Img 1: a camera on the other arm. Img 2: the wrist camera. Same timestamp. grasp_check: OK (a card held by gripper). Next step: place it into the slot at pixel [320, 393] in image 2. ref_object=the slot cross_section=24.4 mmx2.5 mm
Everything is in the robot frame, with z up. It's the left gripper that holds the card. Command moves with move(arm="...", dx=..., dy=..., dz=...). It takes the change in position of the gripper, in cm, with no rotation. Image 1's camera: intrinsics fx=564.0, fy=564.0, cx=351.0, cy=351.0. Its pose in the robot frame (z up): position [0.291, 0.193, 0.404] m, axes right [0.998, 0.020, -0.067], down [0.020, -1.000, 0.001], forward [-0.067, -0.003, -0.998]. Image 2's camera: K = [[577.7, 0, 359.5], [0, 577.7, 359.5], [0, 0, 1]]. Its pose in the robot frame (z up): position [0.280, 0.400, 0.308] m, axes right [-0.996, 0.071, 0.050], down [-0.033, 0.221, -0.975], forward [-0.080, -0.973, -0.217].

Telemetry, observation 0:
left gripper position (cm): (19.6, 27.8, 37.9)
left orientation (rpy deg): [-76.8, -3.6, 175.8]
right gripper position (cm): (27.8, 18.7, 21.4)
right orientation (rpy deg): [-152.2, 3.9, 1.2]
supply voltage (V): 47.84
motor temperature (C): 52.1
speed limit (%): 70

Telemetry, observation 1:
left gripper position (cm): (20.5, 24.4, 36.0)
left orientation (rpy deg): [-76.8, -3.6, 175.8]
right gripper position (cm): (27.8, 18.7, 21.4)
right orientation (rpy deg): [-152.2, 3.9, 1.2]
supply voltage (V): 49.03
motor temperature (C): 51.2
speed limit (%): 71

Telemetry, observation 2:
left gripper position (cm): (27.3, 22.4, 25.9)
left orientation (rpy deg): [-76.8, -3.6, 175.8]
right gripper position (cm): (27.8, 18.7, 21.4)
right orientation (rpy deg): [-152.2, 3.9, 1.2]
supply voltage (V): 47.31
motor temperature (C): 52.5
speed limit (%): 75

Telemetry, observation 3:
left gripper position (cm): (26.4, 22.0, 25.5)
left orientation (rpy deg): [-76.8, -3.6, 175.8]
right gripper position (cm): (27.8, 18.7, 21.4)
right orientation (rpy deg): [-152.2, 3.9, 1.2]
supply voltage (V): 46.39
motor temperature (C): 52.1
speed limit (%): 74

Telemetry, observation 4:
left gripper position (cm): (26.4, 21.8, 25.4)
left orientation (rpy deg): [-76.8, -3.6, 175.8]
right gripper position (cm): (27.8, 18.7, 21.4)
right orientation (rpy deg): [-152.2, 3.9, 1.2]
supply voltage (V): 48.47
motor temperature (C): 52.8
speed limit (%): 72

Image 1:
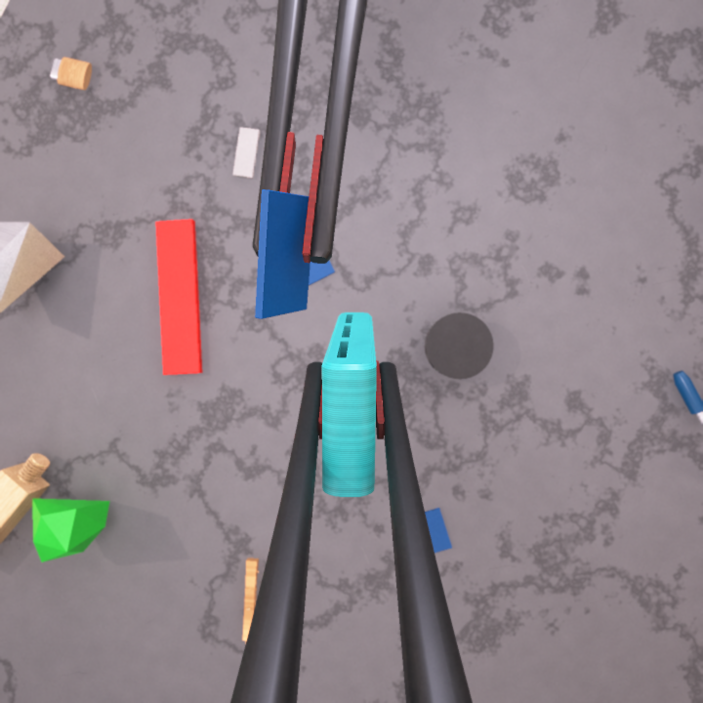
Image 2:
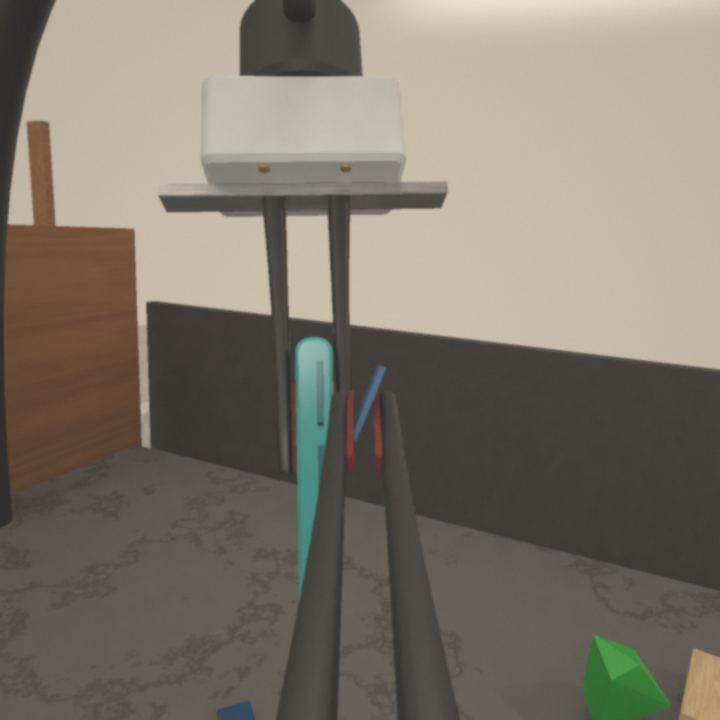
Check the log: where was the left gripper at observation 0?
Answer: (19.6, 27.8, 37.9)
